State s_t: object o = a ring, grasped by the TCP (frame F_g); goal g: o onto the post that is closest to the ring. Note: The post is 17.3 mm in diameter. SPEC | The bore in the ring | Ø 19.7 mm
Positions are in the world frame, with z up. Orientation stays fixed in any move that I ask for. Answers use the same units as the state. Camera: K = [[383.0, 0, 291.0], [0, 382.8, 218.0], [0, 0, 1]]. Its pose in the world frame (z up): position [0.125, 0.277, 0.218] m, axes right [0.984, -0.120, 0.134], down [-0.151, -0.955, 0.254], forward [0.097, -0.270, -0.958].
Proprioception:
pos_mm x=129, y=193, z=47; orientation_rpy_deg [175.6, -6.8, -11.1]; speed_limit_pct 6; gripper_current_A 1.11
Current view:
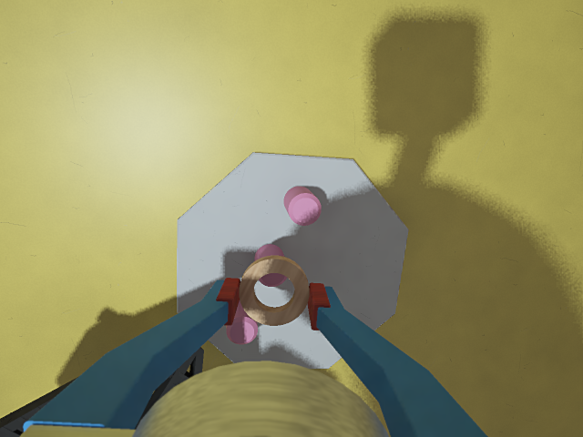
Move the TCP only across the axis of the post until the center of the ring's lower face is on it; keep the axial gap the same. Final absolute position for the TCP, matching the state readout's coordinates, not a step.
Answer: x=130, y=194, z=47

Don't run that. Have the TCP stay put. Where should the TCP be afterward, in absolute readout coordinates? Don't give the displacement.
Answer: x=129, y=193, z=47
